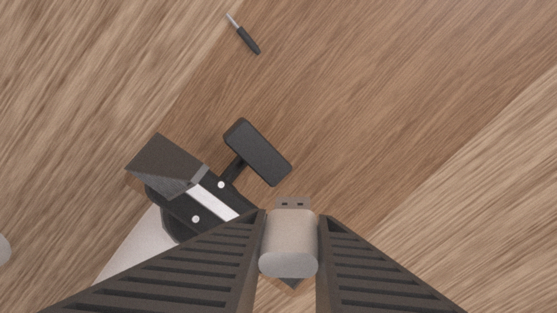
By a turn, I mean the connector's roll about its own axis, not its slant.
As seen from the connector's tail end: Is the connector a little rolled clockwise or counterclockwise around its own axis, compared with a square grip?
Counterclockwise
